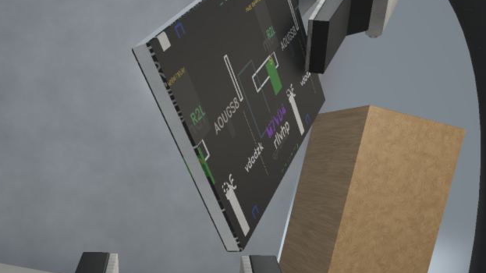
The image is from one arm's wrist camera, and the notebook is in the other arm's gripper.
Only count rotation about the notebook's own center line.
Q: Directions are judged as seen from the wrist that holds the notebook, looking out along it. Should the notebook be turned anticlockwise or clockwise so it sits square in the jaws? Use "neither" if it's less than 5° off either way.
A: Anticlockwise
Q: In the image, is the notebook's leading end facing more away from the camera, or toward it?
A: Toward
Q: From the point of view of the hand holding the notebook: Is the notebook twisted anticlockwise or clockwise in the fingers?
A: Clockwise
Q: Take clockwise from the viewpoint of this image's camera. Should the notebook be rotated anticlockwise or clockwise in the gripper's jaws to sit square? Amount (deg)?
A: Clockwise, 21°
